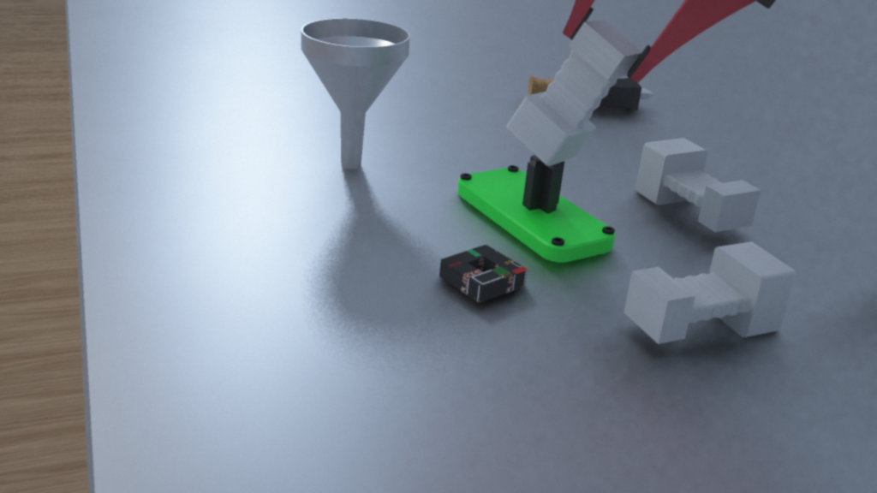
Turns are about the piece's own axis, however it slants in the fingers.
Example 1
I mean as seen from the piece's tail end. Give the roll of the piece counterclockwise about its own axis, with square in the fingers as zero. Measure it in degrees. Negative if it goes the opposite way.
-22

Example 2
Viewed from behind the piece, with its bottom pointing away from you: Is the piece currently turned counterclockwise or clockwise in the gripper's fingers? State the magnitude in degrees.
Clockwise, 22°

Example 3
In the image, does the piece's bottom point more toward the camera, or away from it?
Away

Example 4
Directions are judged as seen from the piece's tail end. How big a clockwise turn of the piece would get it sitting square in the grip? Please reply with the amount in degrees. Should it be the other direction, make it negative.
-22
